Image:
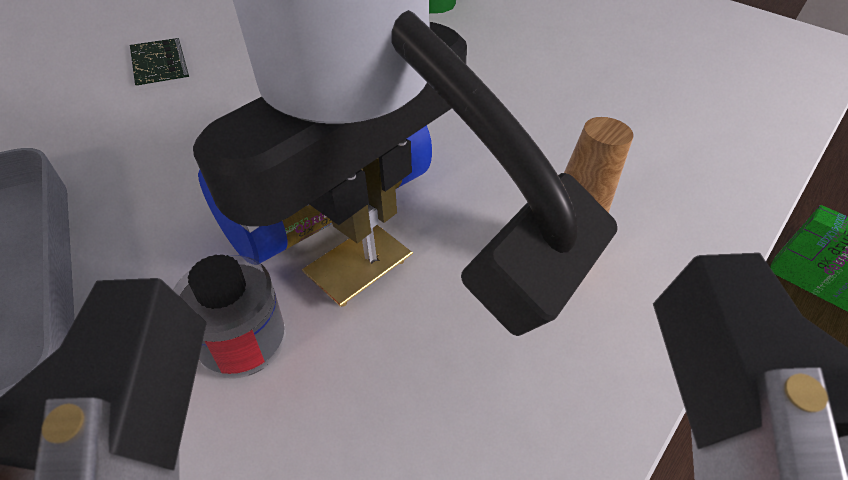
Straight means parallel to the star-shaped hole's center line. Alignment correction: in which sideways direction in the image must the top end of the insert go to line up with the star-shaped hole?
Right
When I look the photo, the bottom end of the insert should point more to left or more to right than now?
left
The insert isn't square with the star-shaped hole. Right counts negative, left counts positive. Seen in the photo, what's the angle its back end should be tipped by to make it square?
-3°
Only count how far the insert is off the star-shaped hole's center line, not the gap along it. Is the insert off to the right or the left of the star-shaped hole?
It's off to the left.
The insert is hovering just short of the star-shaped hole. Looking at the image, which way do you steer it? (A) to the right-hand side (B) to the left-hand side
A
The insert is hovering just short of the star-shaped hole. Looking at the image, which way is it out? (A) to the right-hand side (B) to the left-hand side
B
